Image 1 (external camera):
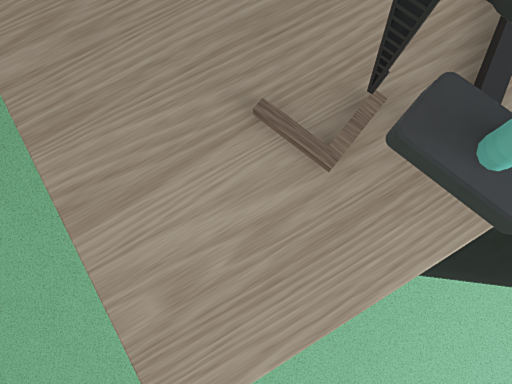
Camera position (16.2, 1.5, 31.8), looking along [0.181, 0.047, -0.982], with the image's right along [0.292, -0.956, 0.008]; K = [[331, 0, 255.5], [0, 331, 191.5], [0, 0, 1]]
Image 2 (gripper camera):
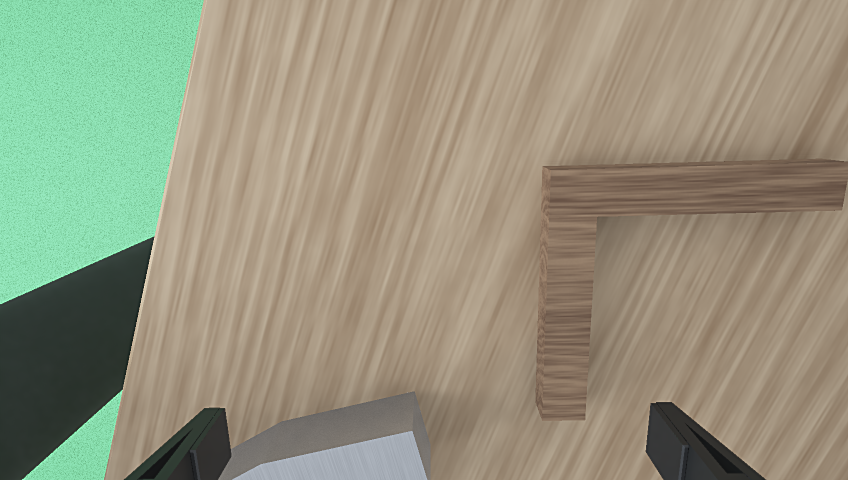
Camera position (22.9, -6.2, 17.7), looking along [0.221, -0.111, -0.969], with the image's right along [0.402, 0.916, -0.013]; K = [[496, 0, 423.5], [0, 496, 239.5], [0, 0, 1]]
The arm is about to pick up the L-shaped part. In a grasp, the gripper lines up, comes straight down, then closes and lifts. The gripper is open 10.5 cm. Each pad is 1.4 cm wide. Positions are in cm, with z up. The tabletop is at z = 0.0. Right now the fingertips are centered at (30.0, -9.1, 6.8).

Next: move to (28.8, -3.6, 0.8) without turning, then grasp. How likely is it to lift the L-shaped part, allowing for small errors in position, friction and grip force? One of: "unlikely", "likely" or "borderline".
likely

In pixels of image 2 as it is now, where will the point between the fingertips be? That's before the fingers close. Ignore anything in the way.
(564, 244)

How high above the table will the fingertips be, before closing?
0.8 cm

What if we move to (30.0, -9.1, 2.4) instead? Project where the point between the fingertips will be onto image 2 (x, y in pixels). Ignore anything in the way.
(435, 348)

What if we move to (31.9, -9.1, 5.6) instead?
(463, 457)

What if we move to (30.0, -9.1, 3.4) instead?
(435, 363)

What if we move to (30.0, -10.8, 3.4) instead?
(386, 382)

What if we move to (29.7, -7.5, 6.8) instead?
(489, 397)

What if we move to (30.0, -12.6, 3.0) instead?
(339, 396)
